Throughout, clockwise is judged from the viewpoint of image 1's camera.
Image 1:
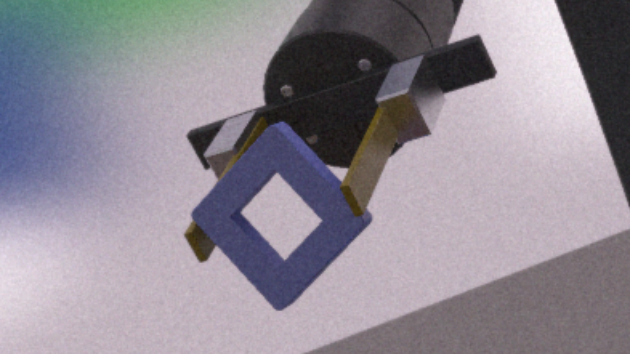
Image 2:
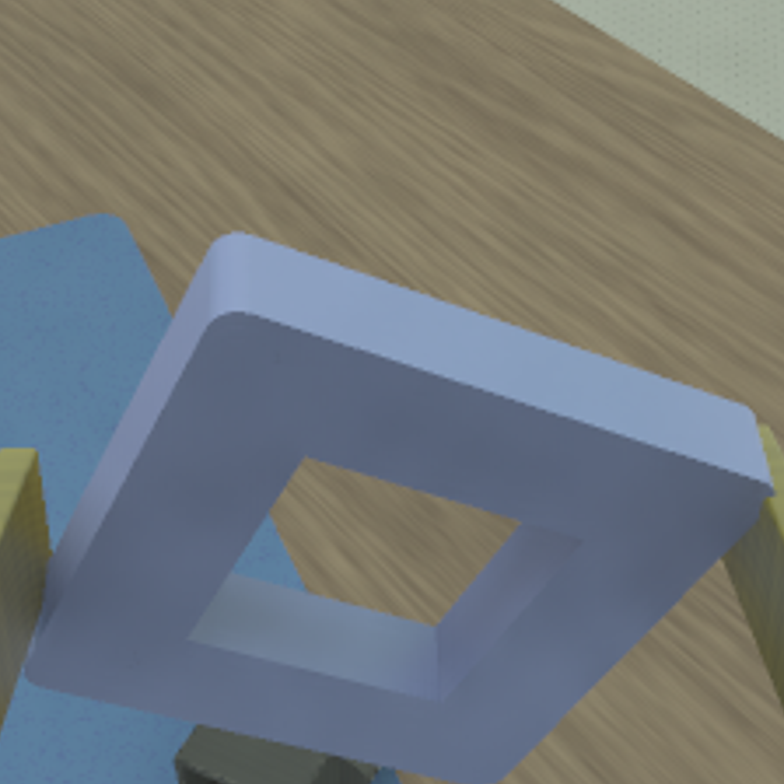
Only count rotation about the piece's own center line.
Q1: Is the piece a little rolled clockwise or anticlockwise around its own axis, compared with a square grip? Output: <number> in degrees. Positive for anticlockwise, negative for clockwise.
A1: 27
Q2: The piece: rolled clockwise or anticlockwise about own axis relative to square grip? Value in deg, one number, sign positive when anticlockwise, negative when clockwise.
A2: 27
